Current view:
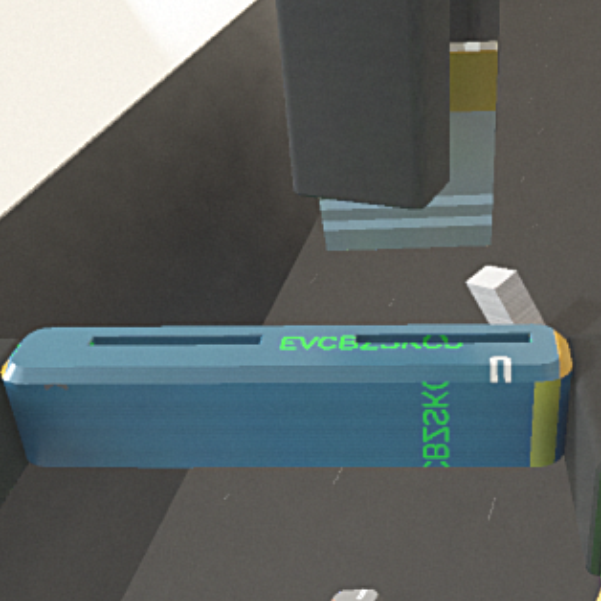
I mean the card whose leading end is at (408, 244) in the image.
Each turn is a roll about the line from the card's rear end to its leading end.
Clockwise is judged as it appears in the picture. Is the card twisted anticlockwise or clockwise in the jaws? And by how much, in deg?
Anticlockwise, 21.4°
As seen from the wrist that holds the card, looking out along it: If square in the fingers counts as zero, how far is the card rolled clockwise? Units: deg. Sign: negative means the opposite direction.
-21.4
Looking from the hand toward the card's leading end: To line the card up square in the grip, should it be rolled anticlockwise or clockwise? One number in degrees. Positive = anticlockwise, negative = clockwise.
-21.4
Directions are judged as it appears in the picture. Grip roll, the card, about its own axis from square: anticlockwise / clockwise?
Anticlockwise
